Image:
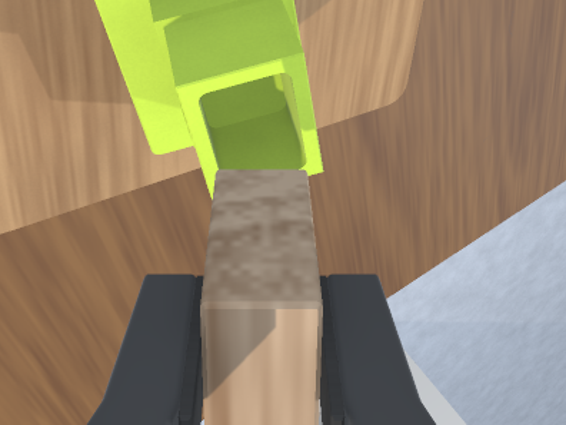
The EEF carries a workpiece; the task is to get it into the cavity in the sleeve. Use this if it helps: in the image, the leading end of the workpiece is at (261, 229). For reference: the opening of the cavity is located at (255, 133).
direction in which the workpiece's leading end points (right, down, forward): [0.00, -0.37, 0.93]
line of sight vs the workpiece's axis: 32.6 deg
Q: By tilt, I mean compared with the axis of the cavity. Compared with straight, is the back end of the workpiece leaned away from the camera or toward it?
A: Toward the camera
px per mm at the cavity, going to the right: 4.1
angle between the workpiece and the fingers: 0.0 deg
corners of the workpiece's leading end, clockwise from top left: (219, 170), (303, 170), (301, 285), (222, 285)
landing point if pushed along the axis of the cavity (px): (237, 142)
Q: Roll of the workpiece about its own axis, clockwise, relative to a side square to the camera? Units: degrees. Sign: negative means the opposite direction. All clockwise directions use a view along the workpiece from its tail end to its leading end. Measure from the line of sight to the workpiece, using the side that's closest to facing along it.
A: 0.0
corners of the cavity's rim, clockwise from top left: (196, 95), (290, 70), (307, 166), (224, 189)
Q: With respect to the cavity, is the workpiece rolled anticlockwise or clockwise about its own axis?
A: clockwise
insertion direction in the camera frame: [-0.21, -0.63, 0.75]
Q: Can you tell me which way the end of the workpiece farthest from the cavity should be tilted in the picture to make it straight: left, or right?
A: Right
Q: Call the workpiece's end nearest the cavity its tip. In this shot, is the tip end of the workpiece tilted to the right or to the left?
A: It's tilted to the right.
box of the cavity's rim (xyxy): [196, 70, 307, 189]
